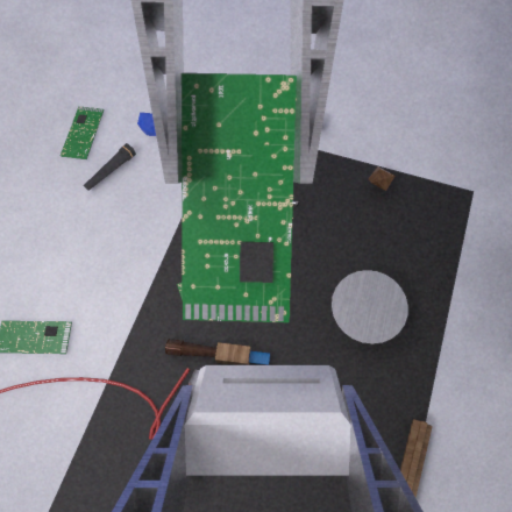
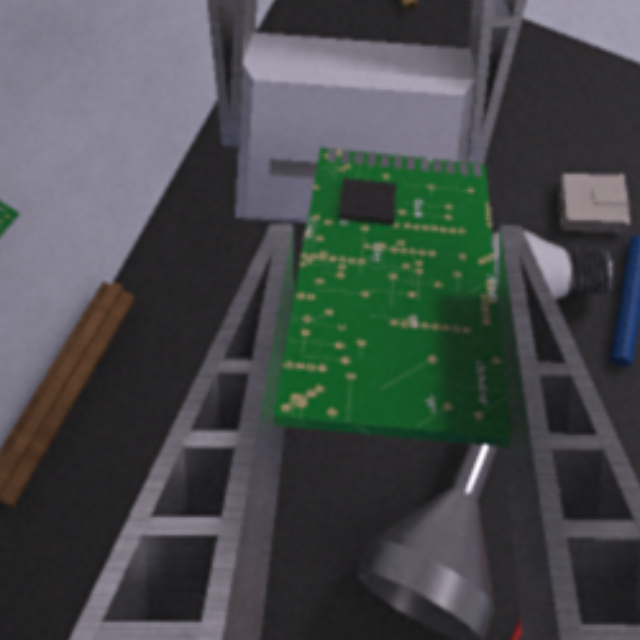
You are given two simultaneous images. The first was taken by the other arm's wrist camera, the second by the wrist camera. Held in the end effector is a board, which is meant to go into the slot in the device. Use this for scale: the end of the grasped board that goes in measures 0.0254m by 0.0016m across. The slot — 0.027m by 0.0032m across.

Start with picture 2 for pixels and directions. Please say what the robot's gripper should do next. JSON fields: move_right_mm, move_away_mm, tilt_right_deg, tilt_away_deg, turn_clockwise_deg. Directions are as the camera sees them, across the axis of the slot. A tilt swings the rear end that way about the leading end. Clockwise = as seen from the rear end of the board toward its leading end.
{"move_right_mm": -9.2, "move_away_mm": 15.6, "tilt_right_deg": 1, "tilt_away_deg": -2, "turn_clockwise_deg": -1}
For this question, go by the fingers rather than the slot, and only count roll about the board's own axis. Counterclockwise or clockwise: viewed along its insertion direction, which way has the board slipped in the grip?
It has slipped clockwise in the grip.
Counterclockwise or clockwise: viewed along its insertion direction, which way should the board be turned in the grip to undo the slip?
It should be turned counterclockwise in the grip.
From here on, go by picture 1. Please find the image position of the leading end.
(236, 320)
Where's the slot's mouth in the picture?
(271, 380)
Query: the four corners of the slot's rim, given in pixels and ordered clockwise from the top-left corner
(223, 378), (319, 378), (320, 383), (222, 383)
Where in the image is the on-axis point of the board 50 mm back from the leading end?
(238, 105)
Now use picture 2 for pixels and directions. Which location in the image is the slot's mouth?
(345, 172)
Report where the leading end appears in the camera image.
(402, 159)
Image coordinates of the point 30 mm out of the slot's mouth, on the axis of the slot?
(336, 270)
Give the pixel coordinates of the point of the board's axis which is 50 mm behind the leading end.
(393, 387)
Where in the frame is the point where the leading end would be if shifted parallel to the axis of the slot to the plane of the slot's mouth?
(401, 93)
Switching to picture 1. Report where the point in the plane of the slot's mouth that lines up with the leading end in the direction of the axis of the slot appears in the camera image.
(237, 411)
